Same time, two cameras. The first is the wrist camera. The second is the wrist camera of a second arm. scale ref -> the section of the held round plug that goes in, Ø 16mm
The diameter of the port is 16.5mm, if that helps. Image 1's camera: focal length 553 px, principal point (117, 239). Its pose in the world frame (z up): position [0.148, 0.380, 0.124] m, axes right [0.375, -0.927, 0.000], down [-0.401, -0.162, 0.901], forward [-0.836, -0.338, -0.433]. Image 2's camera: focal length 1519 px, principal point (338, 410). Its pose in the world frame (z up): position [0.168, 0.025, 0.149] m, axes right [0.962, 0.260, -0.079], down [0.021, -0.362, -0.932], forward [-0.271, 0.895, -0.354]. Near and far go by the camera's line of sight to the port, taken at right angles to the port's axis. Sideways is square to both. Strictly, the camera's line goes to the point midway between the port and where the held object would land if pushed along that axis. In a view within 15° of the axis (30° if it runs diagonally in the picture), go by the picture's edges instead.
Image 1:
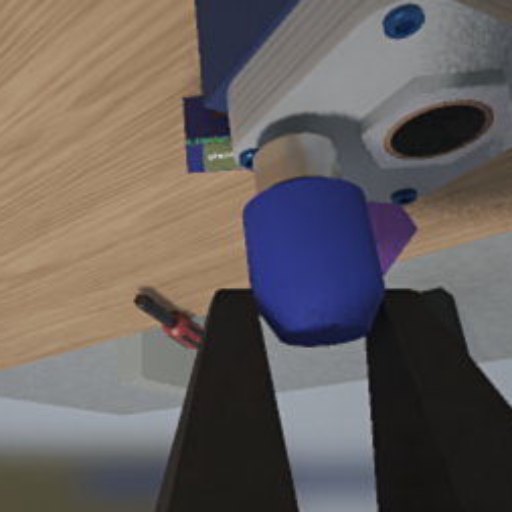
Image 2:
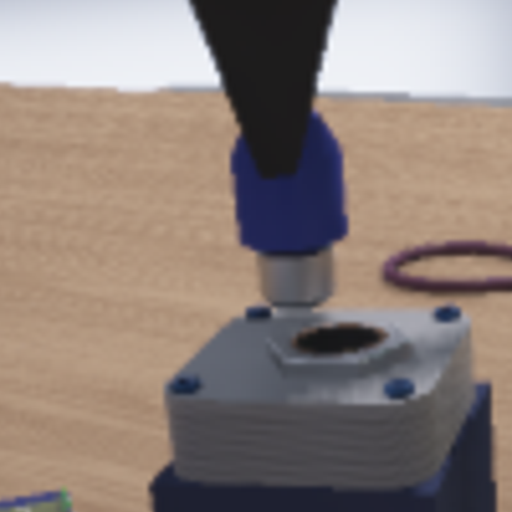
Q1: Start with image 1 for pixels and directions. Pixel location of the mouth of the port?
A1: (436, 132)
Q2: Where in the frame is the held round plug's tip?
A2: (291, 147)
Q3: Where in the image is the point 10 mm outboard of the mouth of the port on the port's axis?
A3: (450, 176)
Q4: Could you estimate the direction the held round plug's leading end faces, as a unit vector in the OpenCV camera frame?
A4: [0.00, -0.90, 0.43]
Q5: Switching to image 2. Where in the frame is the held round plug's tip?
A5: (299, 302)
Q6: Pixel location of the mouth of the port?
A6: (338, 339)
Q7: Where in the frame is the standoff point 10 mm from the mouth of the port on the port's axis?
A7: (334, 288)
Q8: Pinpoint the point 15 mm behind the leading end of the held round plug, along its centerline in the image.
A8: (293, 232)
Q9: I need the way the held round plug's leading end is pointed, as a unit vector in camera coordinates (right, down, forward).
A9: [0.08, 0.93, 0.35]
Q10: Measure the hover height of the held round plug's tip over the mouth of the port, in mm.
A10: 0.2 mm
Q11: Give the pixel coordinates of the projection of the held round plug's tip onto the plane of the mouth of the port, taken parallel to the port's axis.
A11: (299, 303)
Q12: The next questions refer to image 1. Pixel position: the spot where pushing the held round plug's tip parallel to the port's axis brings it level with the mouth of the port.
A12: (291, 147)
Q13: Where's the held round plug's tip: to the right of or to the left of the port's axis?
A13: left
